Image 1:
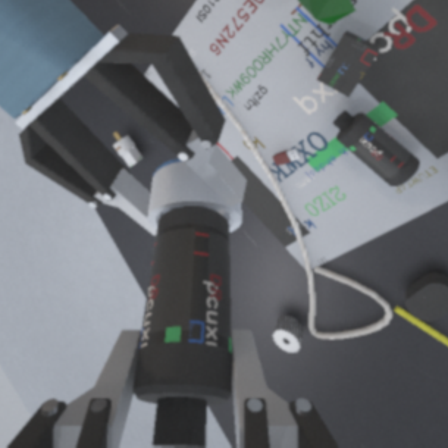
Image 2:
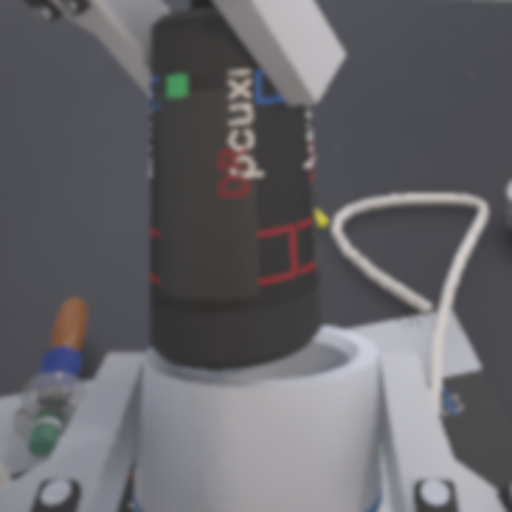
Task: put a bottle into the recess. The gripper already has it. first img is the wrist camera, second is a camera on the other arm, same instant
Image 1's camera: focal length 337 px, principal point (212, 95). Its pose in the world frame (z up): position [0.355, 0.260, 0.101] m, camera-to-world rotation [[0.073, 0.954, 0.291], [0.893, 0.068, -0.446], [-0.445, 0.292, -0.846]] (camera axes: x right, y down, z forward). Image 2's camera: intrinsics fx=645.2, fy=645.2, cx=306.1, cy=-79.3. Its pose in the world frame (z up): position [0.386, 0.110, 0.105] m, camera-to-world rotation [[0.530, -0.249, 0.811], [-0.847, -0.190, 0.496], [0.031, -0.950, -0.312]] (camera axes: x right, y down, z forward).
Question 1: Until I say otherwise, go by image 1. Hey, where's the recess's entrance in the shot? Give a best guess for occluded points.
(194, 221)

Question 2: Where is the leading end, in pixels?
(193, 222)

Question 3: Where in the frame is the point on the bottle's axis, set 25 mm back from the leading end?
(190, 271)

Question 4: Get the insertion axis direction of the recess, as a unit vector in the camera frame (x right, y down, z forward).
[0.00, -0.74, 0.67]

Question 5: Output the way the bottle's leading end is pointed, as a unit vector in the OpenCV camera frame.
[0.02, -0.67, 0.75]

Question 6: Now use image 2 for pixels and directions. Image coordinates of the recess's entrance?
(262, 349)

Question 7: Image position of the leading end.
(237, 338)

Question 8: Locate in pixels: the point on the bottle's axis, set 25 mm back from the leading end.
(234, 215)

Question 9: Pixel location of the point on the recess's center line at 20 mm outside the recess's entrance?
(264, 250)

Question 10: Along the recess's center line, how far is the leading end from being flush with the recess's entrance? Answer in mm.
3.4 mm

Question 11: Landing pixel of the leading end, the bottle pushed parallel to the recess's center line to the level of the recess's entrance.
(236, 356)

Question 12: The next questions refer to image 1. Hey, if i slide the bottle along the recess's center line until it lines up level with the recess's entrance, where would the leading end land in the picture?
(194, 215)

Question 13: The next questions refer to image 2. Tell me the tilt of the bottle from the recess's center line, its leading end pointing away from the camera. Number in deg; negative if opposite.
5

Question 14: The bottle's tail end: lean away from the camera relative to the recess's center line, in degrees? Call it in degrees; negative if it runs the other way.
-5

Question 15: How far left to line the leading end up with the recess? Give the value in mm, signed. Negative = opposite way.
-5.6

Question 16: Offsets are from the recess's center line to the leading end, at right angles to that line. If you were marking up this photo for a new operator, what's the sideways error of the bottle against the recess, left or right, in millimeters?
Left, 5.6 mm

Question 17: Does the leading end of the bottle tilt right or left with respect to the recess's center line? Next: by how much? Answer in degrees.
4 degrees right

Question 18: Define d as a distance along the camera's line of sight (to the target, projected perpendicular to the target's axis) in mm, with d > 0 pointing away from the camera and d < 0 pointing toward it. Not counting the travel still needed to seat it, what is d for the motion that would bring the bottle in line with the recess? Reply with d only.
5.3

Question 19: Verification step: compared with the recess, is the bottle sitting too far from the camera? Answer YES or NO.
NO

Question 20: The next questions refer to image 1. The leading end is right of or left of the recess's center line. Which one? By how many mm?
0.5 mm left

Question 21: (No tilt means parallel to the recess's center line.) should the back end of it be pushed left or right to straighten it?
right

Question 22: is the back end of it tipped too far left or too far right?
left
